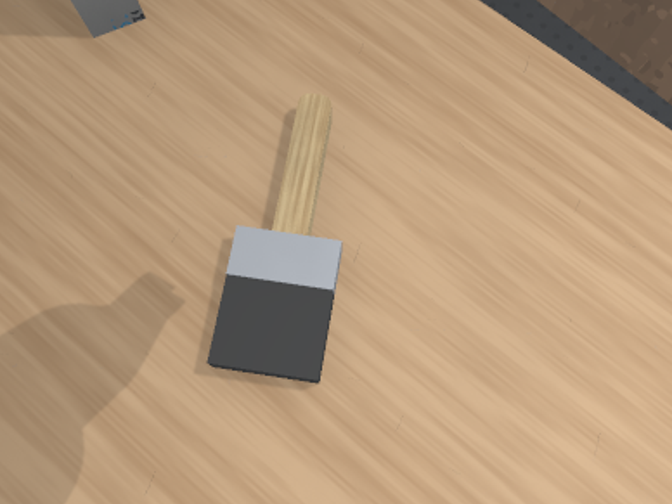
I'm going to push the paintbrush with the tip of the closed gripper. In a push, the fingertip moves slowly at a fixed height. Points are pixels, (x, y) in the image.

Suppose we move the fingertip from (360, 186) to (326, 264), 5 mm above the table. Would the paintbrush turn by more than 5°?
Yes
